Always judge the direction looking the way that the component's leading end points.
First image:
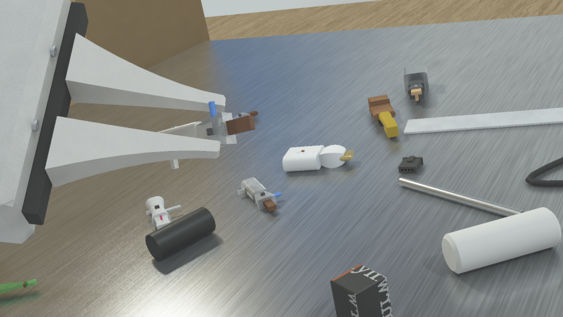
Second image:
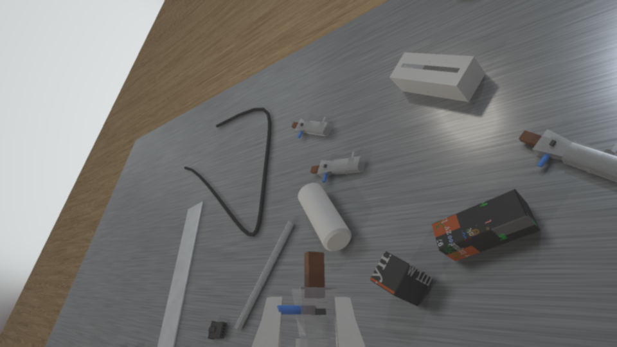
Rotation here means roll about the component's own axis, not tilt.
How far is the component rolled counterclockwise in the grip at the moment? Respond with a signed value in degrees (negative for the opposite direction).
-25

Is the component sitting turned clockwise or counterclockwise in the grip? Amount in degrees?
Clockwise, 25 degrees

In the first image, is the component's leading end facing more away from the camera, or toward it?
Toward
